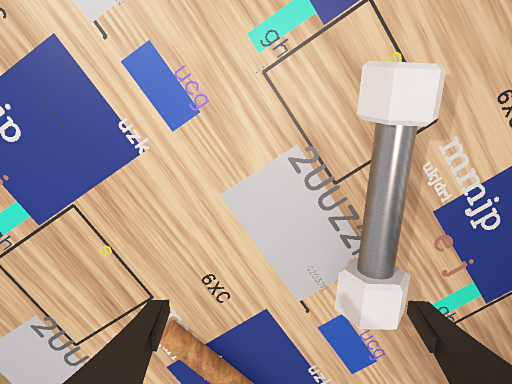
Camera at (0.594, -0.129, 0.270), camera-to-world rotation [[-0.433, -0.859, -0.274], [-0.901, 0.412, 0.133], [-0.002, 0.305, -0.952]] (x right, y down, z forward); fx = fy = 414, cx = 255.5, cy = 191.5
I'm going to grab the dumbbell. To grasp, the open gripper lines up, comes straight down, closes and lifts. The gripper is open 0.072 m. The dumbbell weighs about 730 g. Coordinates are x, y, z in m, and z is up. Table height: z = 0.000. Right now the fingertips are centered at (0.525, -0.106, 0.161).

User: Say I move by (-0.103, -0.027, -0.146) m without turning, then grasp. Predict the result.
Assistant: It swings in the fingers, since they grip too far from its center of mass.

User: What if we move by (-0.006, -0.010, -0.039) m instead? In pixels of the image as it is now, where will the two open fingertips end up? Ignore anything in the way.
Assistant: (218, 251) and (401, 252)

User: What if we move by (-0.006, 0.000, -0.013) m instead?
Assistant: (186, 297) and (399, 297)

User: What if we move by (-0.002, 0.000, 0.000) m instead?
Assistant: (173, 310) and (409, 311)

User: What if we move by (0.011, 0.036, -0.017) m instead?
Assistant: (74, 293) and (282, 294)

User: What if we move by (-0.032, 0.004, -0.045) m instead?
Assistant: (218, 307) and (386, 308)

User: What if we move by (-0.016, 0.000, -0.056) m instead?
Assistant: (212, 262) and (374, 263)

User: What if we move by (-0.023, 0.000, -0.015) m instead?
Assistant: (210, 332) and (414, 333)
